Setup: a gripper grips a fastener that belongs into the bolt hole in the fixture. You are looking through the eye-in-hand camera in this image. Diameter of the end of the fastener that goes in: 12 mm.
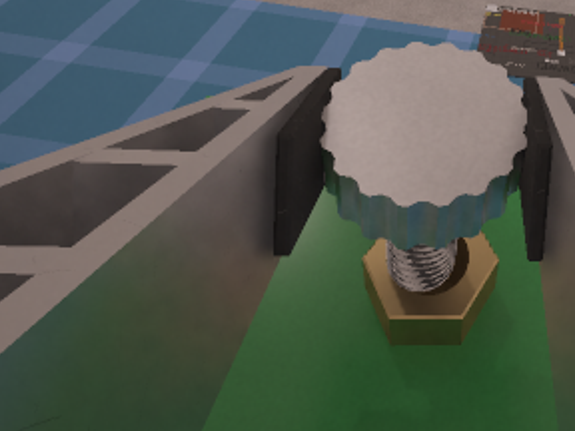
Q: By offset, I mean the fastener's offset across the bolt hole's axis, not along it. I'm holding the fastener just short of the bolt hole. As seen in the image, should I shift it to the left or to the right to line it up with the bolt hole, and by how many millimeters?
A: To the right, 2 mm
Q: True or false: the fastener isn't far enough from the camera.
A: True
